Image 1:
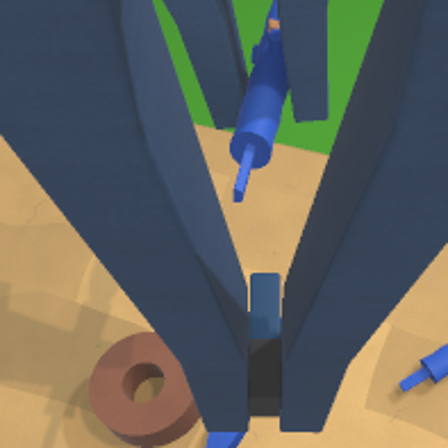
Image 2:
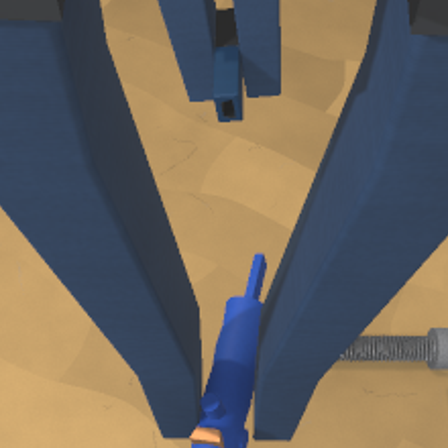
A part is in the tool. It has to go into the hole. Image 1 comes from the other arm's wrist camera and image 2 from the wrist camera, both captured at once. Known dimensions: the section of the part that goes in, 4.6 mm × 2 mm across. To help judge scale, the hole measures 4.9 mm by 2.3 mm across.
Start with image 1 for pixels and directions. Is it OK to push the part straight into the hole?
Not yet. Tilt the part's rear end 11.3 degrees left, pivoting on its leading end. Turn it 4.9 degrees clockwise, as seen from its rear end. Move the part 5.5 mm right and 12.1 mm closer to the camera. Then push it straight in.
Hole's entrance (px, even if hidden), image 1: (265, 284)
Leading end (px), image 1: (237, 196)
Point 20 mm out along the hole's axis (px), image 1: (266, 193)
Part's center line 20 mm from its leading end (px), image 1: (258, 123)
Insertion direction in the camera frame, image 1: [0.01, 0.90, -0.44]
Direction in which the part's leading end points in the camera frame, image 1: [-0.19, 0.88, -0.44]
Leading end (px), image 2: (260, 258)
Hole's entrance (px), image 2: (228, 109)
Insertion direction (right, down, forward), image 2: [0.01, -0.93, 0.38]
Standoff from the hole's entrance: 28.8 mm
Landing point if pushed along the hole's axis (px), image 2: (261, 147)
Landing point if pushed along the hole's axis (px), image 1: (234, 318)
